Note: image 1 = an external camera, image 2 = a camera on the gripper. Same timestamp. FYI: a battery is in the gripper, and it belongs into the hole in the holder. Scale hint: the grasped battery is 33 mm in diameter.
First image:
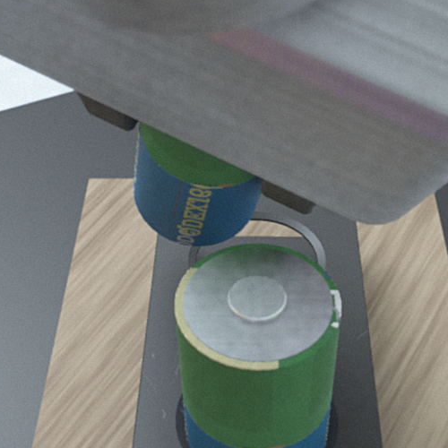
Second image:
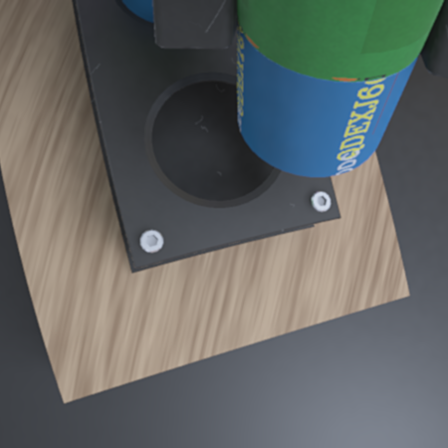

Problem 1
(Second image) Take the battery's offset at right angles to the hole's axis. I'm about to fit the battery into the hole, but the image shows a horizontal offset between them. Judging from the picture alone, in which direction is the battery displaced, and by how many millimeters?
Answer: Right, 17 mm.
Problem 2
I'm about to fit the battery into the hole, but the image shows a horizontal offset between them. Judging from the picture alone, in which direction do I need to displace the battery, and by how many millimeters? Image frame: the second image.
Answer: Left, 17 mm.
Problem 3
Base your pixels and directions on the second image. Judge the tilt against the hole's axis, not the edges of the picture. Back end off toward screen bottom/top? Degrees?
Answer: Toward screen top, 16°
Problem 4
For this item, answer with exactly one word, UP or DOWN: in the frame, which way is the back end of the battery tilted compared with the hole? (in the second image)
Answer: UP
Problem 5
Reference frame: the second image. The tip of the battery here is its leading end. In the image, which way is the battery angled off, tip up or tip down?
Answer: Tip down
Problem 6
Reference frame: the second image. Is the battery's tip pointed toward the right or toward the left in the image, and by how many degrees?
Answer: Toward the right, 15°
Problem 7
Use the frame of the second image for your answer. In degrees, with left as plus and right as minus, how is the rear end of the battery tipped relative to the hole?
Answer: +15°
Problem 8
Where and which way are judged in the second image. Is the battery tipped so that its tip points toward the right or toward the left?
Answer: Its tip points toward the right.
